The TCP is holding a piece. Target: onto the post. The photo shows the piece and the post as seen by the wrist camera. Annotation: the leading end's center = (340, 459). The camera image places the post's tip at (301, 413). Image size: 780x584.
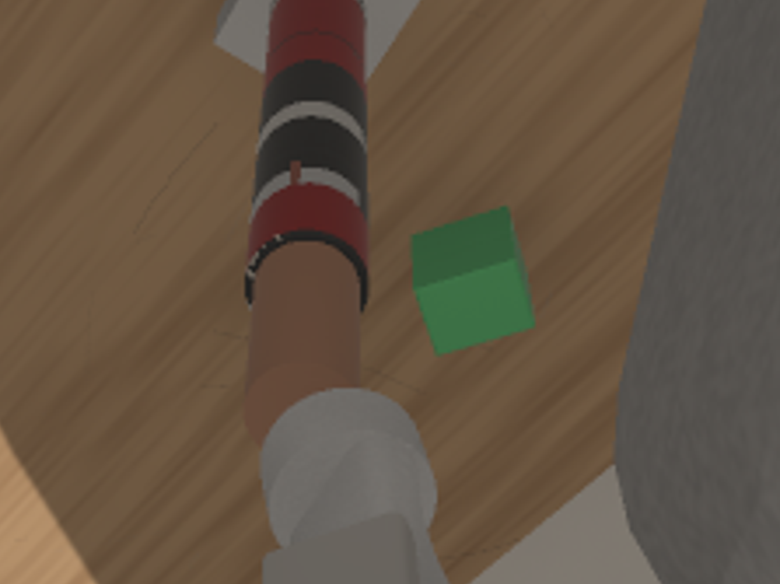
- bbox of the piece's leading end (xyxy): [260, 386, 421, 528]
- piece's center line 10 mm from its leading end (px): (352, 503)
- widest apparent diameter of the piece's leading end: 163 px
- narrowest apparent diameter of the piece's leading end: 139 px
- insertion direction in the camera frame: [0.03, -0.66, 0.75]
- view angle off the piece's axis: 32°
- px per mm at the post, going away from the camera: 6.8
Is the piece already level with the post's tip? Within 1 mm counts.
no
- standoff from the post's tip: 10.8 mm
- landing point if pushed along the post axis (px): (341, 411)
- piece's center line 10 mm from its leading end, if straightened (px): (340, 507)
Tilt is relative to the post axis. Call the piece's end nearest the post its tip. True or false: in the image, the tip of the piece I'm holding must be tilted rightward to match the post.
True
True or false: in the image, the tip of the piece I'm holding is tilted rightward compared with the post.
False
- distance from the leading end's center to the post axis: 5.0 mm
